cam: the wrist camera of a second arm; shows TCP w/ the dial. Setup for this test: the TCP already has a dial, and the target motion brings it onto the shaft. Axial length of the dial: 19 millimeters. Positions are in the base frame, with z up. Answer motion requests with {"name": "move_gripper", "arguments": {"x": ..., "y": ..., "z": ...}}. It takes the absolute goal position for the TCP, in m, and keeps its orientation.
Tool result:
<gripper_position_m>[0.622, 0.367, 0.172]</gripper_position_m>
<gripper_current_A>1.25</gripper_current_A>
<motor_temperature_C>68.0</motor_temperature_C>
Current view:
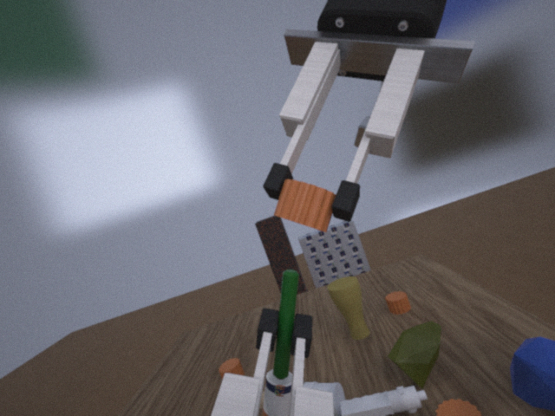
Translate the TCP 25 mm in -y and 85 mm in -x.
{"name": "move_gripper", "arguments": {"x": 0.537, "y": 0.342, "z": 0.172}}
